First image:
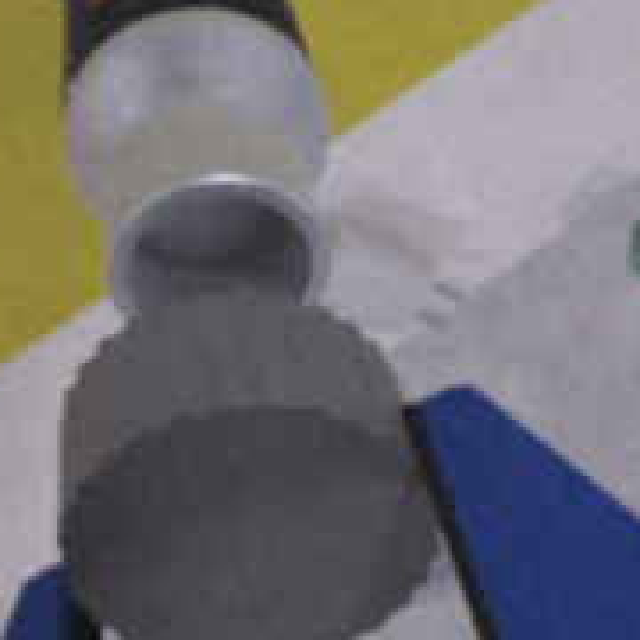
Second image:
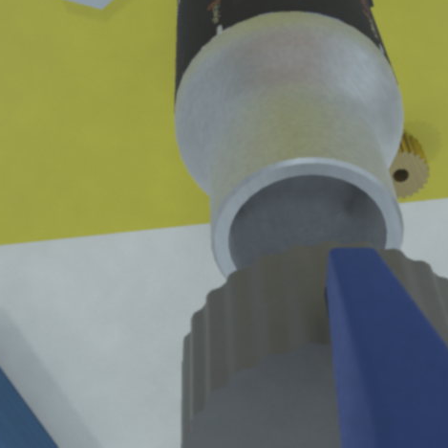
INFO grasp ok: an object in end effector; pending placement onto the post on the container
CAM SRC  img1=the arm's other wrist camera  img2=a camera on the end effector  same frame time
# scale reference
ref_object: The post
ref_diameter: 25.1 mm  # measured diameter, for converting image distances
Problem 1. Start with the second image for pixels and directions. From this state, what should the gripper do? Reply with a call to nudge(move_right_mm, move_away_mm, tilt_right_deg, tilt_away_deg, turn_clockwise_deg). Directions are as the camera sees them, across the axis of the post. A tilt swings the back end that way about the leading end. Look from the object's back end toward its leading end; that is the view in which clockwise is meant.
nudge(-0.3, 1.5, 0, 0, 0)
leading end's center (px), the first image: [230, 426]
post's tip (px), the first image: [219, 273]
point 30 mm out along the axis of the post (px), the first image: [255, 482]
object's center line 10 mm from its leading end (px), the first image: [243, 510]
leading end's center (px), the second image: [328, 357]
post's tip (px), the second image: [307, 240]
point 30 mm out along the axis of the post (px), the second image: [336, 423]
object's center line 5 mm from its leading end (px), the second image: [334, 392]
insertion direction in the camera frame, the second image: [0.00, -0.49, 0.87]
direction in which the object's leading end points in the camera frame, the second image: [0.00, -0.49, 0.87]
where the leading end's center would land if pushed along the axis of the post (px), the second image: [308, 230]
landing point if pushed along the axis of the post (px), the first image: [207, 279]
